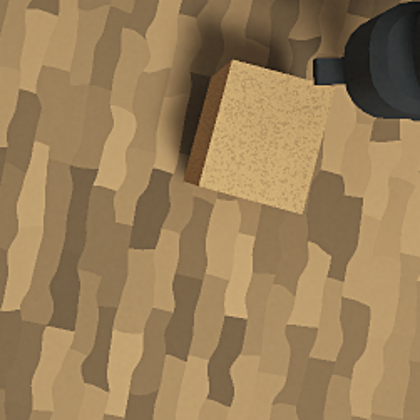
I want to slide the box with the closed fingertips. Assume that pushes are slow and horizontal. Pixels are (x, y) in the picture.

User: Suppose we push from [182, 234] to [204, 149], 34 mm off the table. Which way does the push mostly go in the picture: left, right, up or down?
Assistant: up

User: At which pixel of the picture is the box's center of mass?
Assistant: [251, 138]

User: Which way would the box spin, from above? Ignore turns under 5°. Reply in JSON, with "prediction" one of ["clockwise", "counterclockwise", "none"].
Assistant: {"prediction": "clockwise"}
